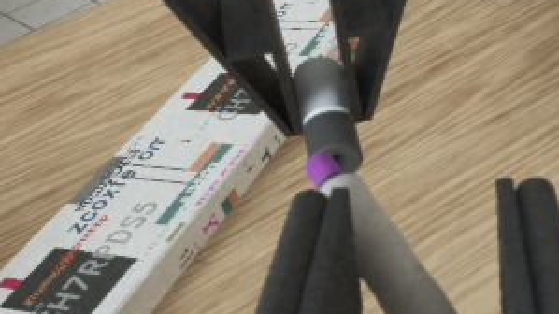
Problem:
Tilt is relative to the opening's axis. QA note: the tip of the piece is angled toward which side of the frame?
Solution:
Left
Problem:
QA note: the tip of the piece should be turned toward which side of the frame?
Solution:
Right
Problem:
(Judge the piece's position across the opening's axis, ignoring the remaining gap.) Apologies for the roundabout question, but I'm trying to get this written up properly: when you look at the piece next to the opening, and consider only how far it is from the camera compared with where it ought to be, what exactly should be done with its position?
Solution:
Move it farther from the camera
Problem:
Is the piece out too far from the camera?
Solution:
No
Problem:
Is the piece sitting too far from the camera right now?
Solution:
No
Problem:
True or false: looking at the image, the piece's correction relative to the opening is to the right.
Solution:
True
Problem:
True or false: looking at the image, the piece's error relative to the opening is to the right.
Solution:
False
